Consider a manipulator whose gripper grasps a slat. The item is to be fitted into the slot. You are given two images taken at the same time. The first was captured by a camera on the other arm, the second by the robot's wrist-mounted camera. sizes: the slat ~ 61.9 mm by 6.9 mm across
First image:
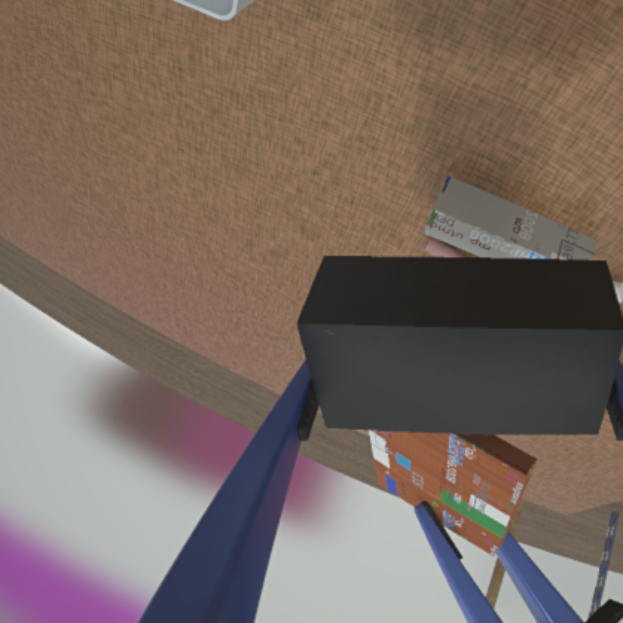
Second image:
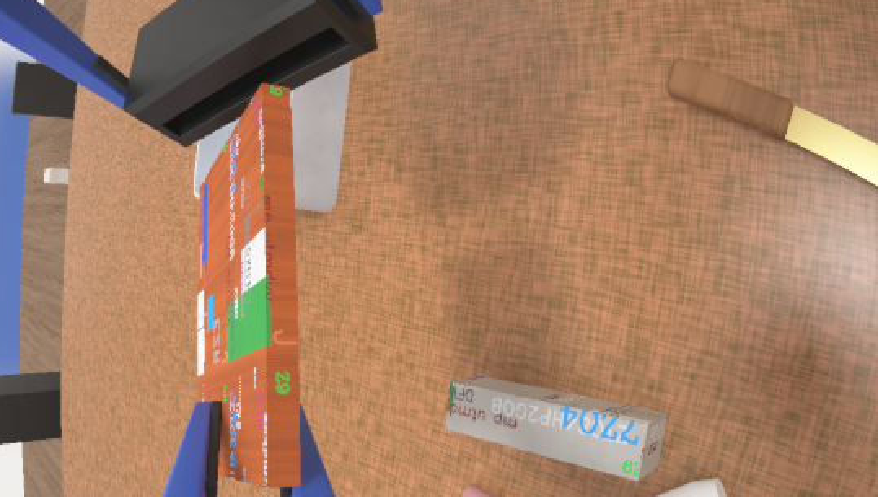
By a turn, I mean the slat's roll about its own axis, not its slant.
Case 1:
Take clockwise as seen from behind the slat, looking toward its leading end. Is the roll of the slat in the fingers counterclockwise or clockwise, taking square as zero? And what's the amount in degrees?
clockwise, 17.4°
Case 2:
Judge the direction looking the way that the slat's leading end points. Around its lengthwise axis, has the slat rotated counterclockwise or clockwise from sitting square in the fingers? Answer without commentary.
clockwise
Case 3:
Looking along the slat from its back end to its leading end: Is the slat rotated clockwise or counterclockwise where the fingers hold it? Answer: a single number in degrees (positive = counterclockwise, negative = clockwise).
-17.4
